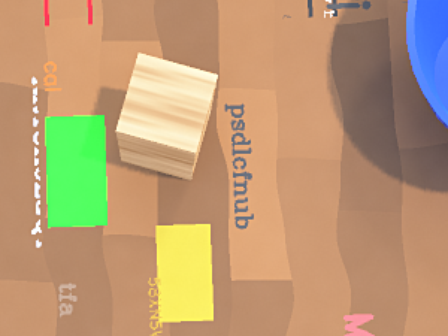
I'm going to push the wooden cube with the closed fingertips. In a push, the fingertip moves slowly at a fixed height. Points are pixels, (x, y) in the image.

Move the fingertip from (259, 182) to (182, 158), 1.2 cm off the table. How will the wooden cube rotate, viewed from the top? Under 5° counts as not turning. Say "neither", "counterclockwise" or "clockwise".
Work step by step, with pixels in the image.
In the image, it goes mostly left.
The center of mass is at (166, 120). Projected to the push's height, it's at (166, 126).
The push's line passes below the center of mass.
Pushing left, below the center of mass, turns it clockwise.
Answer: clockwise
